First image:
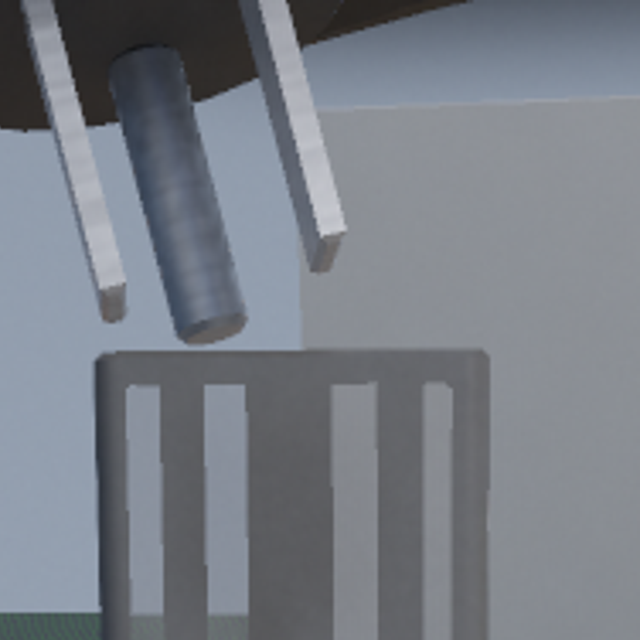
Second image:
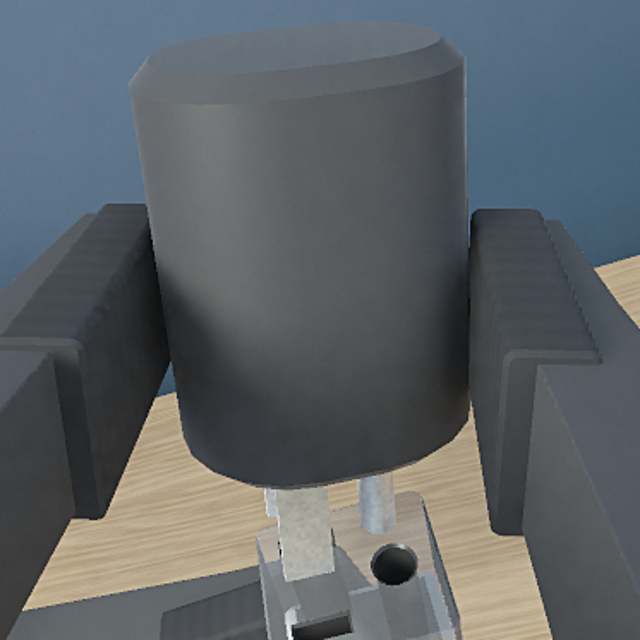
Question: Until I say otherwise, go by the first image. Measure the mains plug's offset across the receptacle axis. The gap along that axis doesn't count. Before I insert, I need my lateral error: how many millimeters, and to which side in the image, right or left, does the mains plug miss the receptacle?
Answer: 4.3 mm, left
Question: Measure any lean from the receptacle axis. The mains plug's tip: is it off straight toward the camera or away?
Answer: Toward, by 8°.
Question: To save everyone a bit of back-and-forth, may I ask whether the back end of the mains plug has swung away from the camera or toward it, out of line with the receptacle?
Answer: Away
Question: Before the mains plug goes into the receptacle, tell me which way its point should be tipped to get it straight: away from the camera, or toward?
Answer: Away
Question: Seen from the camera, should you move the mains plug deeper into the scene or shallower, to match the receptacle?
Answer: Deeper
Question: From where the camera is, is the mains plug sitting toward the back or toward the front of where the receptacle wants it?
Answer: front
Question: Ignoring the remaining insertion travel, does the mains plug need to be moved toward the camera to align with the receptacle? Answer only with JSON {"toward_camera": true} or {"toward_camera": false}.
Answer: {"toward_camera": false}
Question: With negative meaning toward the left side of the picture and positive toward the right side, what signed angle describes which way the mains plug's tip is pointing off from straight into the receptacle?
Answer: +14°
